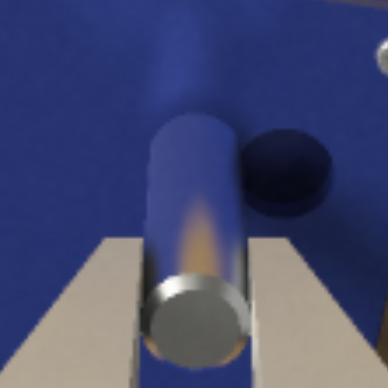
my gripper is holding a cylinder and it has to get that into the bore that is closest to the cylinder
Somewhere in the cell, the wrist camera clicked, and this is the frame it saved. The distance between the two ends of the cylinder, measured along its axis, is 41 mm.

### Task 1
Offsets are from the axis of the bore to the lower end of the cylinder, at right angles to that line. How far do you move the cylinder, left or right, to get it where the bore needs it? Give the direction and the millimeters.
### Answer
11.0 mm right

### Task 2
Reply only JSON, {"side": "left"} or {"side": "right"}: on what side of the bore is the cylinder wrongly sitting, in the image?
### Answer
{"side": "left"}

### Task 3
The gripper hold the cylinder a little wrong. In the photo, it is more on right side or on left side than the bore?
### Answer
Left side

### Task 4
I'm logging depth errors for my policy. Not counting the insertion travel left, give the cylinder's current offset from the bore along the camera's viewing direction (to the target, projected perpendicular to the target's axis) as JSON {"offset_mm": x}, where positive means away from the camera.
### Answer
{"offset_mm": -4.5}

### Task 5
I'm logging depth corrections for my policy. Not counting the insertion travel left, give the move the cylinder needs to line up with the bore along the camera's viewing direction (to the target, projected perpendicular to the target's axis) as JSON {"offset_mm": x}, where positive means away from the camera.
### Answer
{"offset_mm": 4.5}

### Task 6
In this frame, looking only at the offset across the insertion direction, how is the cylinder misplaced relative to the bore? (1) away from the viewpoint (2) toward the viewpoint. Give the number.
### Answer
2
